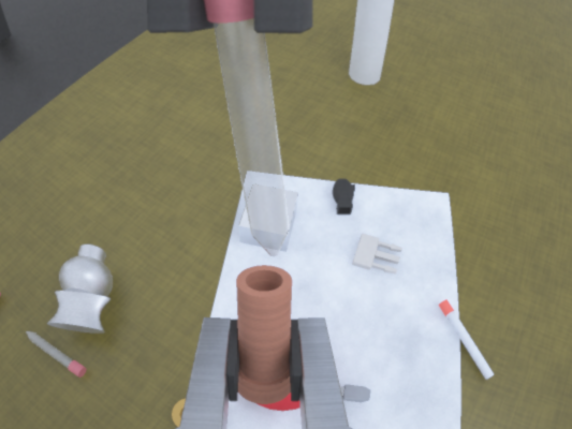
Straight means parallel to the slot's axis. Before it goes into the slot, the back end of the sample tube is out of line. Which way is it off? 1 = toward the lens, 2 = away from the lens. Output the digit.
1

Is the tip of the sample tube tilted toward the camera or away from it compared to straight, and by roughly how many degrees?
Away from the camera, 11.9°

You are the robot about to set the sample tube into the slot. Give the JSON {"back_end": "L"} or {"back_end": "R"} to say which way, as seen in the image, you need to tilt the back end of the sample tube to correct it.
{"back_end": "R"}

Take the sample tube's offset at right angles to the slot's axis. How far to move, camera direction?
3.8 mm away from the camera.

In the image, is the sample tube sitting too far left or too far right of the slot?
Right

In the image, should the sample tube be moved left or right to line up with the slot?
Left
